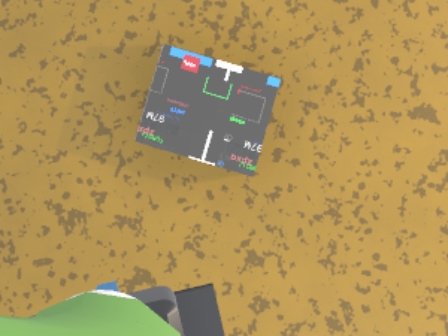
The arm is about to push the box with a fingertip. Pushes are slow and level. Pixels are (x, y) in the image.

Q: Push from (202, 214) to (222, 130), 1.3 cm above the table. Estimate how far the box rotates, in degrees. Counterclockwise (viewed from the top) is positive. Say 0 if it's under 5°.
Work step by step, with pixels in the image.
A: In the image, it goes mostly up.
The center of mass is at (206, 109).
The push's line passes right of the center of mass.
Pushing up, right of the center of mass, turns it counterclockwise.
Answer: 20
